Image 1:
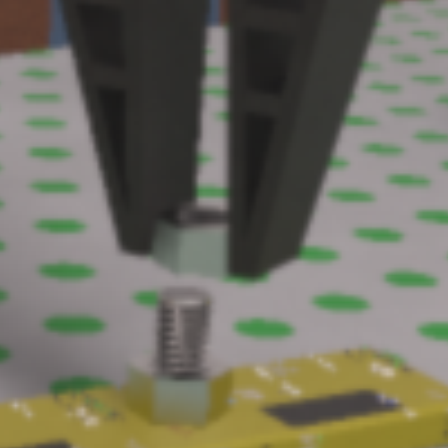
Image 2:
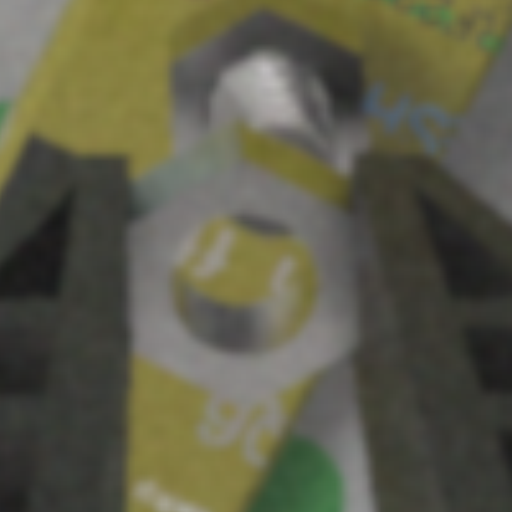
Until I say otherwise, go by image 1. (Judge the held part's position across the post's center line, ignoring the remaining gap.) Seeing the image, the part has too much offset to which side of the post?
The right
